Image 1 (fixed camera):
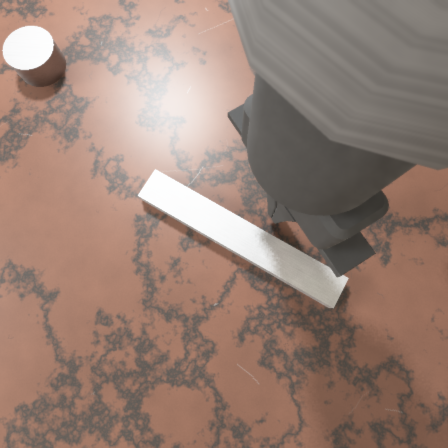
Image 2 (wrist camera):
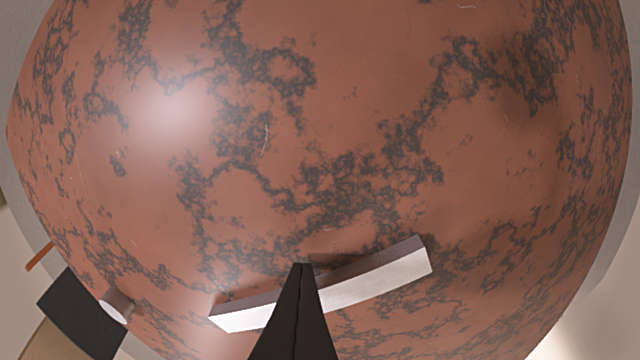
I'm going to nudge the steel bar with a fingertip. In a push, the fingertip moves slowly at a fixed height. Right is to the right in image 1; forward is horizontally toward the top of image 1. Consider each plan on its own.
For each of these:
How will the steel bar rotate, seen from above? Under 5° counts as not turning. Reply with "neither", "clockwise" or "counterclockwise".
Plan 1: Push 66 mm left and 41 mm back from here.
clockwise
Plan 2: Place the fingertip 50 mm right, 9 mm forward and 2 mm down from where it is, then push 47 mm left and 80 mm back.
clockwise
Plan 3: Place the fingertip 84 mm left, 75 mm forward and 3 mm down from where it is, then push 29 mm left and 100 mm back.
counterclockwise
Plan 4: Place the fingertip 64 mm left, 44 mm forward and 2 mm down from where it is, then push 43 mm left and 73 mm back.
counterclockwise
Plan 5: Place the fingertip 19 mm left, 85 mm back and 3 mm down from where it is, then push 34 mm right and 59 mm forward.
counterclockwise
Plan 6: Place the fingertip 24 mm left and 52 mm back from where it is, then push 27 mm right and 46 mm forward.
counterclockwise
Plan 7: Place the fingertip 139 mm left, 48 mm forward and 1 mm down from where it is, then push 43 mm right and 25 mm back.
neither
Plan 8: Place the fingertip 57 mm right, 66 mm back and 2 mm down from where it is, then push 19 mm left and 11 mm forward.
neither
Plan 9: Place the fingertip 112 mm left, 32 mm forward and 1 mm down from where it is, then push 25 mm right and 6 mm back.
neither
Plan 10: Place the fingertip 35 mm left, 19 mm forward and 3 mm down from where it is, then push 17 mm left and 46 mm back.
counterclockwise
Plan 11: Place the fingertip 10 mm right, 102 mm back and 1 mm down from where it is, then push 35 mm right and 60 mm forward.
counterclockwise
